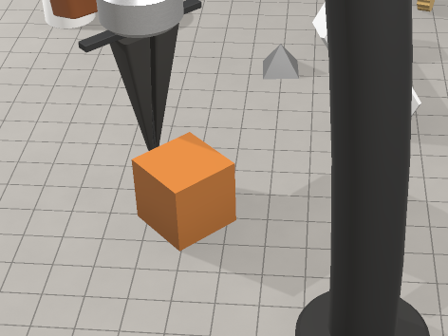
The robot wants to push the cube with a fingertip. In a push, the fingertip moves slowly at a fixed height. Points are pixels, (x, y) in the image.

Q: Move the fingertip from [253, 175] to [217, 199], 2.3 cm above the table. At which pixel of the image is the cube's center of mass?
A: [184, 190]

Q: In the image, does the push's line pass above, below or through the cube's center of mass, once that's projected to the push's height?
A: Below it

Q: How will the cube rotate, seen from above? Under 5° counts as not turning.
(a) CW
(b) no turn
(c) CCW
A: a
